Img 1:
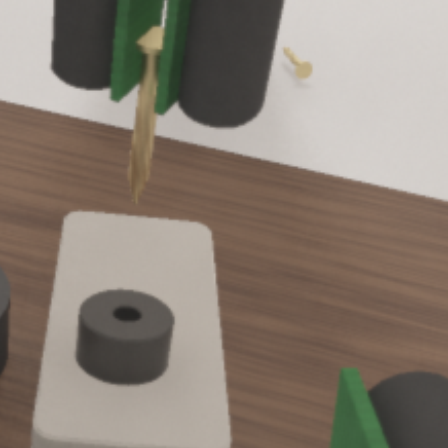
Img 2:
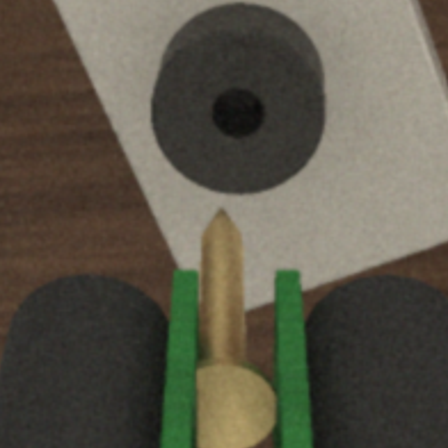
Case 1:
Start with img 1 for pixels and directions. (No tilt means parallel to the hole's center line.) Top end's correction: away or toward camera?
away
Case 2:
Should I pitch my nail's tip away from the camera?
No.
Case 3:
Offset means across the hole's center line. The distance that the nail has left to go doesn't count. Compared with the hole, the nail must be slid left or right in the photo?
Right
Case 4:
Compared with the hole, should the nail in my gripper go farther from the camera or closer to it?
It should go farther from the camera.
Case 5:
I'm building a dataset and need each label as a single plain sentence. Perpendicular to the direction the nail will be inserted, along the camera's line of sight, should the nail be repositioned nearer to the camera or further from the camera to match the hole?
It should be repositioned further from the camera.
